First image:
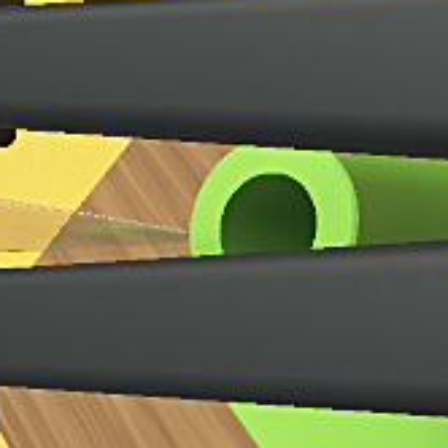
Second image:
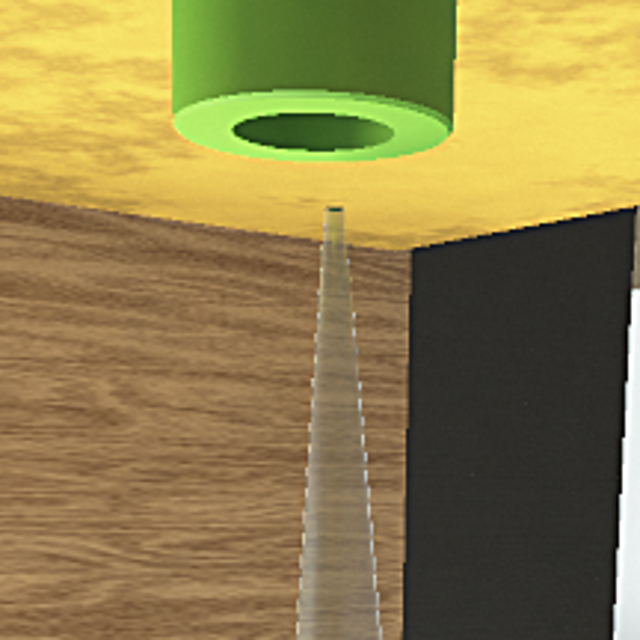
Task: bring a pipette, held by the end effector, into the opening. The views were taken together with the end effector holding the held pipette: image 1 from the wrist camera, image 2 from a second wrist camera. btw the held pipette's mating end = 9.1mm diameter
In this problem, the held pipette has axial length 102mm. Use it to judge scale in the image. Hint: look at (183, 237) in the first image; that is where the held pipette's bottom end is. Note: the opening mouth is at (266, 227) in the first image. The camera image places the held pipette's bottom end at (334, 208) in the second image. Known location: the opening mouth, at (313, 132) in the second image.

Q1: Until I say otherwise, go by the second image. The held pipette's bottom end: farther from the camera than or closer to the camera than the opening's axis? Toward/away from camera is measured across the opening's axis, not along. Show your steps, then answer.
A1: The second image: tip at (334, 208), opening at (313, 132)
The first image: tip at (183, 237), opening at (266, 227)
Let g be the gap along the axis, d the offset away from the second image's camera, and s the offset to the right in the second image
s ≈ 1.9 mm
In the second image it looks 6.2 mm out along the axis: 0.98 g + 0.21 d = 6.2
In the first image it looks 9.0 mm out along the axis: 0.66 g + 0.75 d - 0.04 s = 9.0
Solving: g = 4.6 mm, d = 8.1 mm
Final answer: farther

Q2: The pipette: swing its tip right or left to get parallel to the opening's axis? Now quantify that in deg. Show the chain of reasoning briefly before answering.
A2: Tip at (334, 208)
30 mm back along its center line: (337, 546)
If it were straight, that would be at (330, 546)
The difference has a component of 6.8 px right
At about 10.52 px/mm, that's 6.8 / 10.52 = 0.6 mm
Its rear end leans asin(0.6 / 30) = 1° that way, so its tip points left
Final answer: 1 degree right

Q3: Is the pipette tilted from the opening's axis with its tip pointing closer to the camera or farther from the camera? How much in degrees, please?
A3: 2 degrees farther
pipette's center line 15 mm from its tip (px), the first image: (93, 231)
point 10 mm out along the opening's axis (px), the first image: (204, 221)
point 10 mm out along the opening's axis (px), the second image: (312, 258)
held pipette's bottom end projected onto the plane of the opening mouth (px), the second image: (335, 154)
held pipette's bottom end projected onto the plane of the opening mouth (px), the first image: (210, 239)
